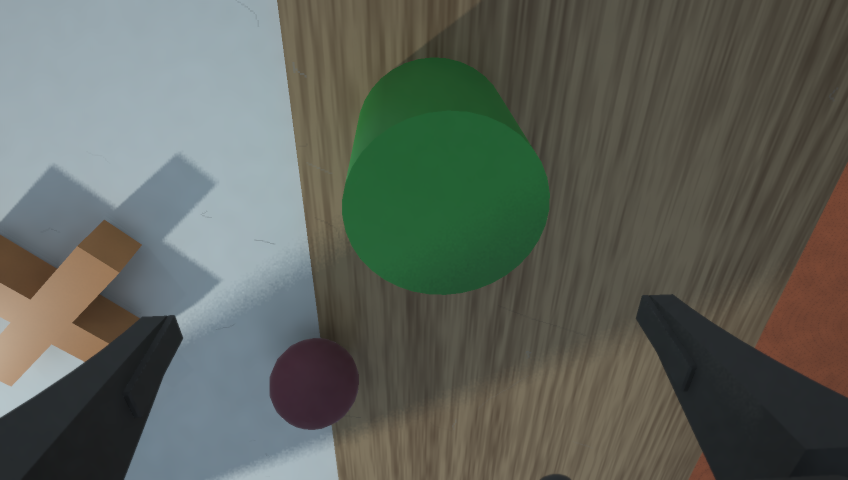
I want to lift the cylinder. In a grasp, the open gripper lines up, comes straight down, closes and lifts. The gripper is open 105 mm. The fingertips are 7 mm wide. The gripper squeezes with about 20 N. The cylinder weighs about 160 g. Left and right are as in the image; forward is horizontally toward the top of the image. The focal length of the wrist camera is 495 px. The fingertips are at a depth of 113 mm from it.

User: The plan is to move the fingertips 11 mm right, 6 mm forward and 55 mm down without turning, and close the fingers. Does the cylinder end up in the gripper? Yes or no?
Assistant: Yes
